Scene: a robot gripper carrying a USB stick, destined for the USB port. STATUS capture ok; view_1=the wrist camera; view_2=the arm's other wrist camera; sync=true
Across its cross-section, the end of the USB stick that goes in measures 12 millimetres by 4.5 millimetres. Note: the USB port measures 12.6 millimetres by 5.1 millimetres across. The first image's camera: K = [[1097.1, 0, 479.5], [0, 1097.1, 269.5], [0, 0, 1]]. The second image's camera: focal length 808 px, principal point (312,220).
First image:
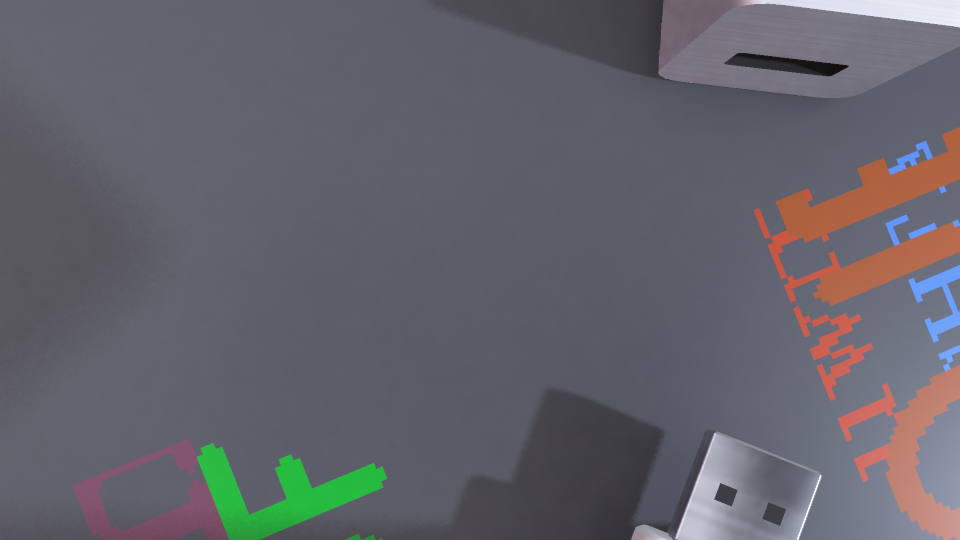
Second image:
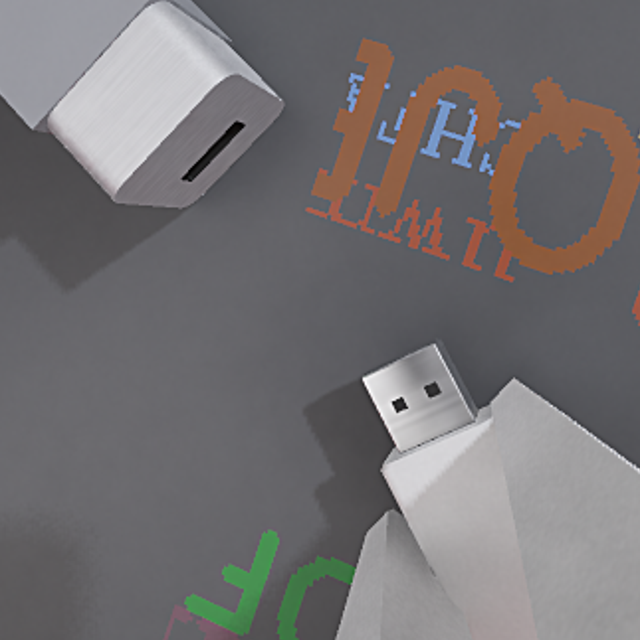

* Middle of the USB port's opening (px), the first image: (785,64)
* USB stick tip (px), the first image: (763,450)
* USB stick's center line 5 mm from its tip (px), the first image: (747,495)
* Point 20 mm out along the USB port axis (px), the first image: (773,245)
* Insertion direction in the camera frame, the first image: [0.08, -0.99, 0.07]
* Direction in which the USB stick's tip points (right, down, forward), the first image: [0.37, -0.93, 0.09]
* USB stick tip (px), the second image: (400,357)
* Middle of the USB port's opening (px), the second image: (213,151)
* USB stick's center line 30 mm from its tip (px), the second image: (500,551)
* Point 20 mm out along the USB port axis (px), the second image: (302,245)
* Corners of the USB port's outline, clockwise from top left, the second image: (236,120), (246,124), (192,181), (179,179)
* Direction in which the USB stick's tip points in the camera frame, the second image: [-0.45, -0.89, 0.10]
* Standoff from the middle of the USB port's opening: 41.8 mm
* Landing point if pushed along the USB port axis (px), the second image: (206,152)
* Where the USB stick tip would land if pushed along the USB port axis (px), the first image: (789,59)
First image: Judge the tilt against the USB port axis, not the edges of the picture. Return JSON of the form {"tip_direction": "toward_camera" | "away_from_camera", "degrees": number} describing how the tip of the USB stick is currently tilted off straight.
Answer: {"tip_direction": "away_from_camera", "degrees": 5}
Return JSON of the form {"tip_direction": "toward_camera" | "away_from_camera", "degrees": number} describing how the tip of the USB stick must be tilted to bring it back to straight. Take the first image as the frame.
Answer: {"tip_direction": "toward_camera", "degrees": 5}
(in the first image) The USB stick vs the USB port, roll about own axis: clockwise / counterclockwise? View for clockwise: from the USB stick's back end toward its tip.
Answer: Counterclockwise
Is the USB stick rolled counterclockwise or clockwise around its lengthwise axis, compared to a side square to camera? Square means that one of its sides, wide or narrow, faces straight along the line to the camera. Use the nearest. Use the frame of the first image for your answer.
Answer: Clockwise
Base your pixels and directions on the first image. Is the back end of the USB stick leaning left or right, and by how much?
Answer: Left, 16°
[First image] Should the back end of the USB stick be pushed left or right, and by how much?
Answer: Right, 16°
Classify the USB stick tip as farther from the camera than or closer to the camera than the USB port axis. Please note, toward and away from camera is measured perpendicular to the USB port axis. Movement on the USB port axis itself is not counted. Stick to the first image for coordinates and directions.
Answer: Closer
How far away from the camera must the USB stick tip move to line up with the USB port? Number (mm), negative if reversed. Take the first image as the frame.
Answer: 2.1
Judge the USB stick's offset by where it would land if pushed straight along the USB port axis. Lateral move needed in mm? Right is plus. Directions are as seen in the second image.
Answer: 0.9 mm
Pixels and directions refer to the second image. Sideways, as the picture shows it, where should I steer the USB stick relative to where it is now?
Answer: Further right
